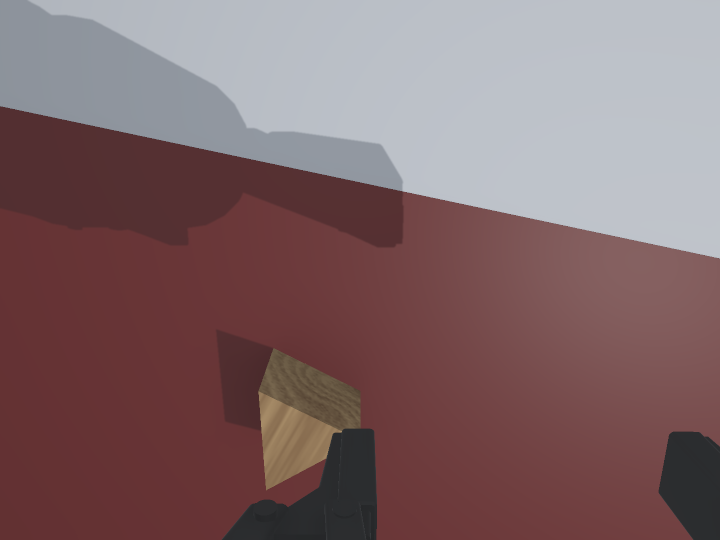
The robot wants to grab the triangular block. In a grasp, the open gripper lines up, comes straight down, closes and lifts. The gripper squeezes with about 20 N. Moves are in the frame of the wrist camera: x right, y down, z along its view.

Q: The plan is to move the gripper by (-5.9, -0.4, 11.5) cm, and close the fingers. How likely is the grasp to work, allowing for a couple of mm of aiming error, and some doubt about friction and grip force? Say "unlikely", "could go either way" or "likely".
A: could go either way

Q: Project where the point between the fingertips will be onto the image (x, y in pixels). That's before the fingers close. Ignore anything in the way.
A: (315, 366)

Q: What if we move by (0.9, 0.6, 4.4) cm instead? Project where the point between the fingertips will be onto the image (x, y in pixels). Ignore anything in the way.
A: (510, 435)

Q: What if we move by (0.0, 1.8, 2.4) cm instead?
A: (495, 498)

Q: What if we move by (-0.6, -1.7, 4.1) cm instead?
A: (462, 365)

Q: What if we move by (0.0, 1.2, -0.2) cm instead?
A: (520, 513)
